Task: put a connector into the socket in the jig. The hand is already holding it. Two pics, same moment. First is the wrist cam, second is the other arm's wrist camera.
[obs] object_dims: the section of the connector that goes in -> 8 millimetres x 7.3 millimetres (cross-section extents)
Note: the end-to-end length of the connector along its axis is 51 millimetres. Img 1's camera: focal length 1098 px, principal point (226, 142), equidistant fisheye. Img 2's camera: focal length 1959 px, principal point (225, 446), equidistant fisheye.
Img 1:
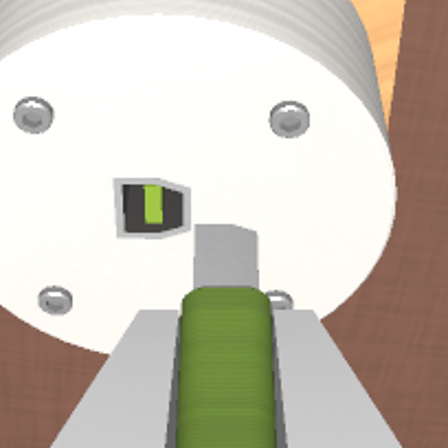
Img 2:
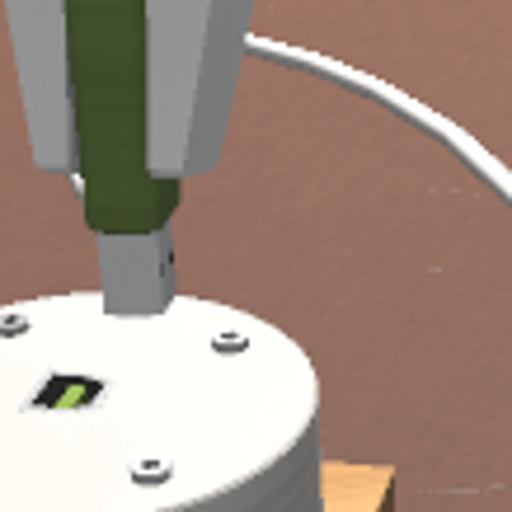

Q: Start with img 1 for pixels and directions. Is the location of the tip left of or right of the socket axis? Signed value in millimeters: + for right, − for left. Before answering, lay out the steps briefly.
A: Tip at (226, 247), socket at (153, 209)
Gap along the axis ≈ 11.1 mm
Pushed straight in, it lands at (226, 185)
Its miss has a component of 72.2 px right
Scale that way ≈ 7.83 px/mm
Offset = 72.2 / 7.83 = 9.2 mm
So: 9.2
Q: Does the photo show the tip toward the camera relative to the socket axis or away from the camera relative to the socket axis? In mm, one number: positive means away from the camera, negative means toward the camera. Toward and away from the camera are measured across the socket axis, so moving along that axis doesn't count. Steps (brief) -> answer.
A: Img 1: tip at (226, 247), socket at (153, 209)
Img 2: tip at (142, 303), socket at (69, 392)
Let g be the gap along the axis, d the offset away from img 1's camera, and s the offset to the right in img 1
s ≈ 9.2 mm
In img 1 it looks 3.9 mm out along the axis: 0.68 g + 0.73 d - 0.04 s = 3.9
In img 2 it looks 9.9 mm out along the axis: 0.88 g - 0.43 d - 0.2 s = 9.9
Solving: g = 11.1 mm, d = -4.5 mm
So: -4.5
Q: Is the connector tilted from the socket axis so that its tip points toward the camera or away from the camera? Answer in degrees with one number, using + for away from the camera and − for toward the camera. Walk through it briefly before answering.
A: Tip at (226, 247)
20 mm back along its center line: (226, 378)
If it were straight, that would be at (226, 378)
The difference has a component of 0.7 px toward the camera
At about 5.85 px/mm, that's 0.7 / 5.85 = 0.1 mm
Its rear end leans asin(0.1 / 20) = 0° that way
So: 0
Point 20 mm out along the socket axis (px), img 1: (144, 325)
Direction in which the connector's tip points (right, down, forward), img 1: [0.00, -0.63, 0.78]
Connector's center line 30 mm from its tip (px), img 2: (121, 75)
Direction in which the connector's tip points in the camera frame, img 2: [0.06, 0.86, 0.50]
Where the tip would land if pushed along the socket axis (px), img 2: (150, 382)
